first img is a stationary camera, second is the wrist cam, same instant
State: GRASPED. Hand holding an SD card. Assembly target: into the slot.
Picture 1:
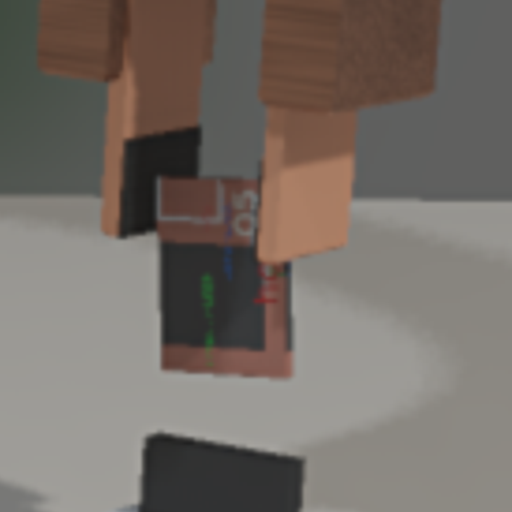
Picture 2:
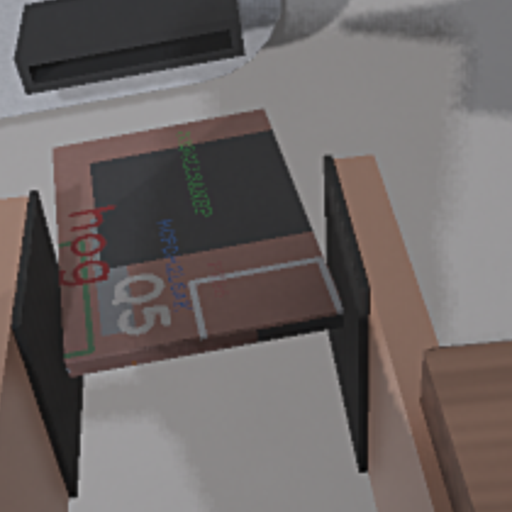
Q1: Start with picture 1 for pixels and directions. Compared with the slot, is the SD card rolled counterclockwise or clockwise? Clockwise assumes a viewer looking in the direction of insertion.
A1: Clockwise
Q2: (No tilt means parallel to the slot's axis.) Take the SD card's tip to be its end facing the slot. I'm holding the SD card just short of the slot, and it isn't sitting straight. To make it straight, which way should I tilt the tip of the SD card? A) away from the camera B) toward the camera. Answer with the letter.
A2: A
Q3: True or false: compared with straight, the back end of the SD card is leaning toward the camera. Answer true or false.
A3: false
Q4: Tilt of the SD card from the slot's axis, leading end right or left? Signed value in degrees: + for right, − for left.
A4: 5
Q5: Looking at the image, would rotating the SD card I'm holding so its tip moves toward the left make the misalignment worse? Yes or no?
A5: No
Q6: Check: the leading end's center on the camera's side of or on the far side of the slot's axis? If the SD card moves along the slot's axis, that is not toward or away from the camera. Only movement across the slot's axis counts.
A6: Far side
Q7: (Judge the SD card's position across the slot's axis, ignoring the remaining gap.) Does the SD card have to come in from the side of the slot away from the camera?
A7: Yes
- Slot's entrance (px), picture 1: (224, 447)
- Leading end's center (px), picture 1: (226, 374)
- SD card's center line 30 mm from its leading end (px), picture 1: (222, 190)
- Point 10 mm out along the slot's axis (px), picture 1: (228, 387)
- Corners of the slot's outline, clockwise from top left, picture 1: (154, 436), (162, 434), (294, 458), (287, 460)
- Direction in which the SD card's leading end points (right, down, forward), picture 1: [0.04, 0.97, 0.22]
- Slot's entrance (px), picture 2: (129, 57)
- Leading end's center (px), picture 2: (159, 134)
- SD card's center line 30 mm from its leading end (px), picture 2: (202, 328)
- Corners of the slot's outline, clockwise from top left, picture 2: (27, 66), (229, 29), (232, 48), (33, 84)
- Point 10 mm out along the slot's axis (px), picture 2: (129, 104)
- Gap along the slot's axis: 11 mm
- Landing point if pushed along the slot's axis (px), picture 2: (156, 81)
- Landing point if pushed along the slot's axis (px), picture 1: (221, 441)
